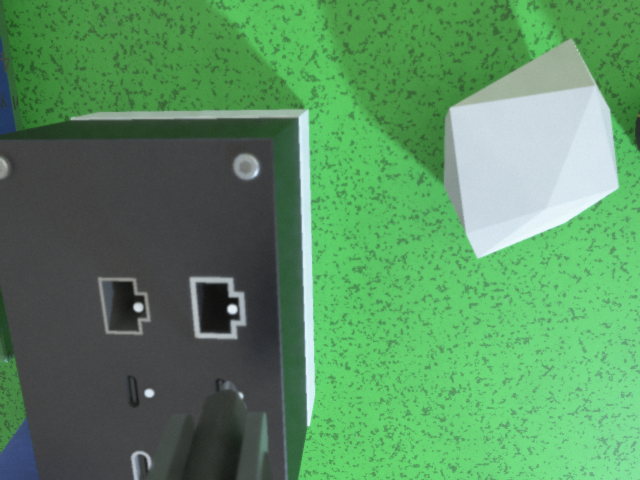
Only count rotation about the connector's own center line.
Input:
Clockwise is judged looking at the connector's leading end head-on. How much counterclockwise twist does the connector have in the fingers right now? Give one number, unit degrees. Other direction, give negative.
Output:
-23
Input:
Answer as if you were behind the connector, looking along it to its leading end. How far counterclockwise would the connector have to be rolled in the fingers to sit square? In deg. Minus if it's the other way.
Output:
-23
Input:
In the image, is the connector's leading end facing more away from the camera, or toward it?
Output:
Away
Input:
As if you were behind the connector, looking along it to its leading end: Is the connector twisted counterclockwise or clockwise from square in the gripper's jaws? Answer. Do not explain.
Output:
Counterclockwise
